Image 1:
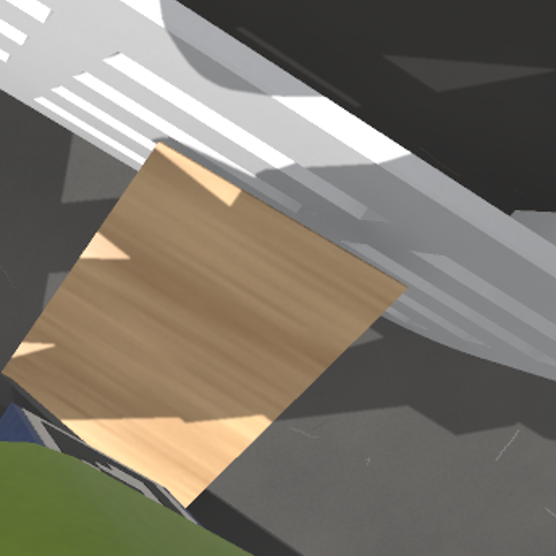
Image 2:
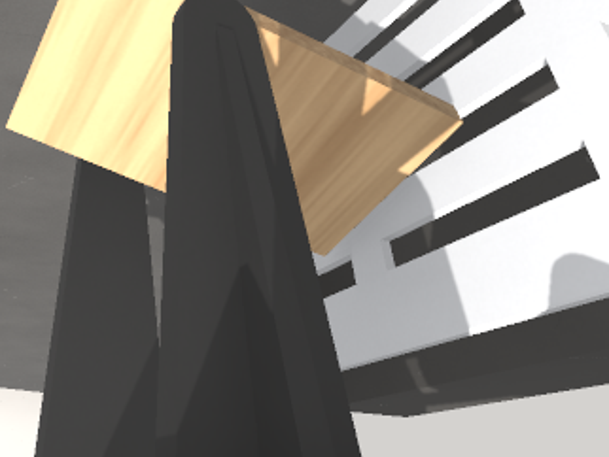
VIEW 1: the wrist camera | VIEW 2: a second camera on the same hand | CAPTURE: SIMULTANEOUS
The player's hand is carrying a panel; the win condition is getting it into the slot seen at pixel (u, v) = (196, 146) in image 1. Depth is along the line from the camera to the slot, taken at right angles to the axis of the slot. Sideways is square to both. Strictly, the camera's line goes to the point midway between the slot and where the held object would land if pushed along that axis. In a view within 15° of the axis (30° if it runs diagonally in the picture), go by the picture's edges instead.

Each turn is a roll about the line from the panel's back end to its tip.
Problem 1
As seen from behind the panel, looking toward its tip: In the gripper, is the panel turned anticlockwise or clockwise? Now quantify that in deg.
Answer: Anticlockwise, 16 deg
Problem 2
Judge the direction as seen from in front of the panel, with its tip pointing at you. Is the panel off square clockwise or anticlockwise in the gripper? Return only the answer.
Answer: Clockwise
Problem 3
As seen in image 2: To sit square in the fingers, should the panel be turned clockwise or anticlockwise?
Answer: Clockwise
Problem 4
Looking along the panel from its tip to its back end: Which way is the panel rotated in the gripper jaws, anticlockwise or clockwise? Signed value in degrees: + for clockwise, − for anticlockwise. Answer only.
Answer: 16
